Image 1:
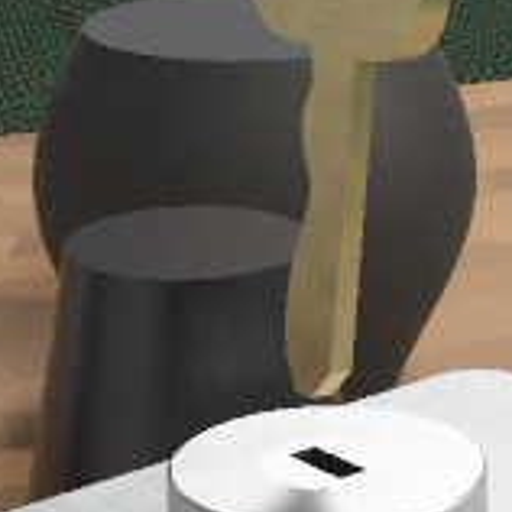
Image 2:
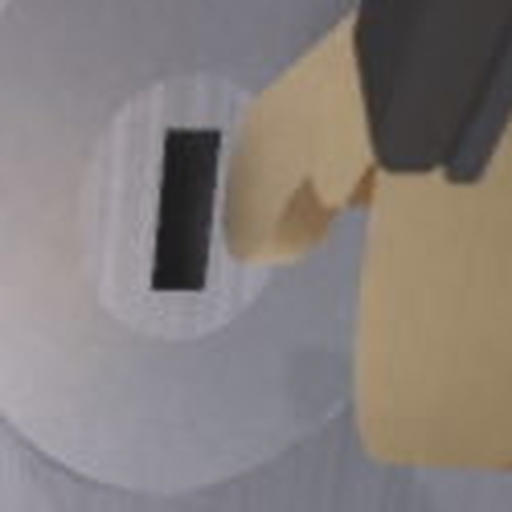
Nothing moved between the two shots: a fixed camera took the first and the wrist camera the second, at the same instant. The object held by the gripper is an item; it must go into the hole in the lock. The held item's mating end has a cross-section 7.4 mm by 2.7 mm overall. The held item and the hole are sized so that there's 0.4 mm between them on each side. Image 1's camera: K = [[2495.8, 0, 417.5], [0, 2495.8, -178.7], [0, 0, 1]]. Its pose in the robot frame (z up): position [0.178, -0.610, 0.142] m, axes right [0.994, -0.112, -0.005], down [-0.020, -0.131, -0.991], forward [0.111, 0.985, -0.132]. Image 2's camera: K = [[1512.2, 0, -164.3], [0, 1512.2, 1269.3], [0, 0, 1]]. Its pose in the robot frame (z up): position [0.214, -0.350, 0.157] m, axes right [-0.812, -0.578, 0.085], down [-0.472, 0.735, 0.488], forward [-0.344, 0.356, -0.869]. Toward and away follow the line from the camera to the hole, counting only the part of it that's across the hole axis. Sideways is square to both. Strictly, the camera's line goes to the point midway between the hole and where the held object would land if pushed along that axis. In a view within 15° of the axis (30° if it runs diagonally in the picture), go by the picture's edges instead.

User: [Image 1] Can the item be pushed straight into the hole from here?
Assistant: Not yet. Swing the item's rear end 5.1 degrees to the left and 3.7 degrees nearer to the camera, pivoting on its tip. Shift the item 1 mm to the right and 1 mm further from the camera. Then guide it straight in.
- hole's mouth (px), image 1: x=327, y=462
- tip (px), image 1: x=313, y=393
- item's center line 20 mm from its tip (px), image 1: x=330, y=189
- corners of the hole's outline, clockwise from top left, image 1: x=287, y=455, x=314, y=446, x=367, y=470, x=340, y=479
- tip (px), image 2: x=247, y=199
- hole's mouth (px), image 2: x=185, y=211
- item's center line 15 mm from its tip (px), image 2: x=314, y=157
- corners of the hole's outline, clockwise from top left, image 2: x=165, y=127, x=222, y=129, x=204, y=291, x=150, y=290
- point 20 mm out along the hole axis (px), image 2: x=301, y=163
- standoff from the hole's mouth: 7 mm
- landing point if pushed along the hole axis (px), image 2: x=208, y=214
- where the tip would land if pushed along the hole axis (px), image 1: x=314, y=466
